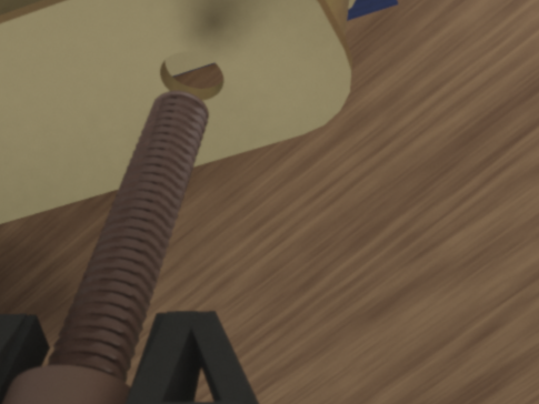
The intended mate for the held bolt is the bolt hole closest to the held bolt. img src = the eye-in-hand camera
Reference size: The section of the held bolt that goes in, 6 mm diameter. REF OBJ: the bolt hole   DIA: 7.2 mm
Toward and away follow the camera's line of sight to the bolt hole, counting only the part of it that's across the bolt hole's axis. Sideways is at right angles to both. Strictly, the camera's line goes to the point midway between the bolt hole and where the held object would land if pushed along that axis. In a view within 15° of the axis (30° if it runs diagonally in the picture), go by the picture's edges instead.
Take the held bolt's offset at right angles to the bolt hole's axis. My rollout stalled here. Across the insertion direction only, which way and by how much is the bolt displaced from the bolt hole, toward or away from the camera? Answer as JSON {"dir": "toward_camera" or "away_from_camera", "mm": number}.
{"dir": "toward_camera", "mm": 2}
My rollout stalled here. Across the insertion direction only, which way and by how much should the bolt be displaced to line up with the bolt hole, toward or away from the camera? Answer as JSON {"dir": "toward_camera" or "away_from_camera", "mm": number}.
{"dir": "away_from_camera", "mm": 2}
